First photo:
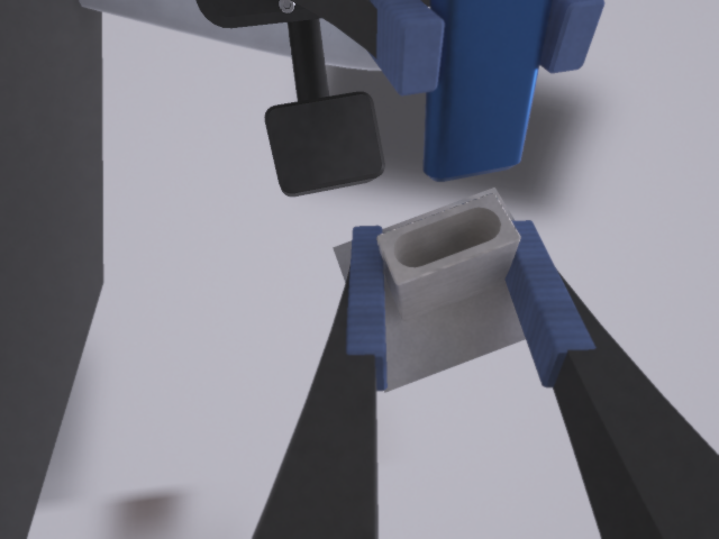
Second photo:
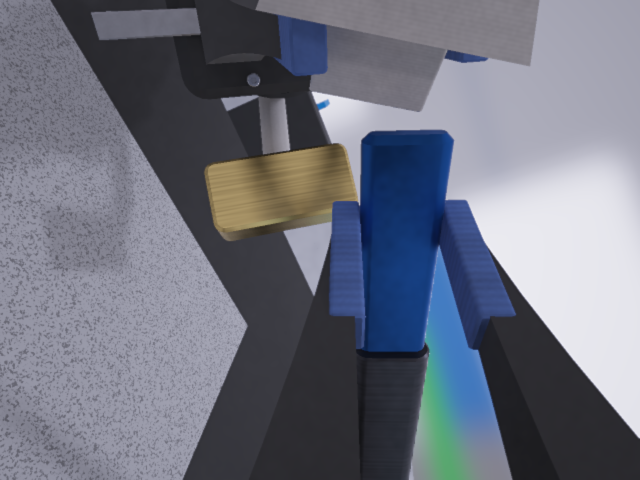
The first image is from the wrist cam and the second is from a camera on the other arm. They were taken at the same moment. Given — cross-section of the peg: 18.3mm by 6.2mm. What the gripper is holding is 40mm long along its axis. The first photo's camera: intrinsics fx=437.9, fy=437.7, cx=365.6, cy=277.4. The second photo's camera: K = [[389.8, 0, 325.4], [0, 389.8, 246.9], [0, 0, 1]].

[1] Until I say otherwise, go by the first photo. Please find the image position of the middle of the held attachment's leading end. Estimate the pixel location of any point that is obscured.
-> (446, 236)
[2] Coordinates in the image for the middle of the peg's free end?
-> (471, 172)
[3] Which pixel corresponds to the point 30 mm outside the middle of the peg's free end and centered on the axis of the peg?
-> (456, 293)
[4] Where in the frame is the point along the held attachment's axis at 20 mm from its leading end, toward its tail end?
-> (444, 283)
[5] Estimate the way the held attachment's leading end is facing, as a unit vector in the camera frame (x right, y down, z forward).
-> [-0.14, -0.42, -0.90]
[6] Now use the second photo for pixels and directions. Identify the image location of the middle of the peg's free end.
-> (407, 132)
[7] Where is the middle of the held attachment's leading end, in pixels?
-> (366, 87)
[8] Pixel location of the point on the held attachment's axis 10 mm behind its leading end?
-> (379, 38)
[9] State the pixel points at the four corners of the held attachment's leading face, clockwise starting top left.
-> (313, 63), (418, 83), (421, 113), (308, 92)
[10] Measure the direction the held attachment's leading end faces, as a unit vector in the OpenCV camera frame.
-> [-0.16, 0.57, 0.81]
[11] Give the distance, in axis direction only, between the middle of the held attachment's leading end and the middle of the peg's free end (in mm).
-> 6.9
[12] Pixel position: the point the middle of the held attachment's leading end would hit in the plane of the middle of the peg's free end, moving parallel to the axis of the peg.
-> (365, 121)
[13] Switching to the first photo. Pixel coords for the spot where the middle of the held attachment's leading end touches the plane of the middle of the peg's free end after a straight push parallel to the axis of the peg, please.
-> (450, 202)
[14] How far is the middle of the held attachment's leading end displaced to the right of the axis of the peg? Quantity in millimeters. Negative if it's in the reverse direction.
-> -3.0
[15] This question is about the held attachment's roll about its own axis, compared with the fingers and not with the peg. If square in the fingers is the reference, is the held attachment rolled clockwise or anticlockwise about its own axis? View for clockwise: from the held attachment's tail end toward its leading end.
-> clockwise
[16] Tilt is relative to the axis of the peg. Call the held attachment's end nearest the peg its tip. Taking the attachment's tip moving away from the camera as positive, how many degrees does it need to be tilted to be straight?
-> 24.5°
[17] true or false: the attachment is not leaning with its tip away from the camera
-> true
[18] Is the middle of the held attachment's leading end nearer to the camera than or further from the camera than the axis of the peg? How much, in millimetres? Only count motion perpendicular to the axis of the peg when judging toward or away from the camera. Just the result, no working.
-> 10.9 mm nearer
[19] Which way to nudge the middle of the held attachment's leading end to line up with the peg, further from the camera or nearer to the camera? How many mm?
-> 10.9 mm further
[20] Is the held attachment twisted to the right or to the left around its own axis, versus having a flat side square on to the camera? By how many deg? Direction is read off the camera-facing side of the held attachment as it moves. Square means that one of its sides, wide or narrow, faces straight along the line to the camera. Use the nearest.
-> 26.0° right
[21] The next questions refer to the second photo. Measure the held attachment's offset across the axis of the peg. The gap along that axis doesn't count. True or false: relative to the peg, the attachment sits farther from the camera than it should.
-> True
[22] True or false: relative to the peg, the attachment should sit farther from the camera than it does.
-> False
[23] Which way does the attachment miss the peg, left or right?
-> left
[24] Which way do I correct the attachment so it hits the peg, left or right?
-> right
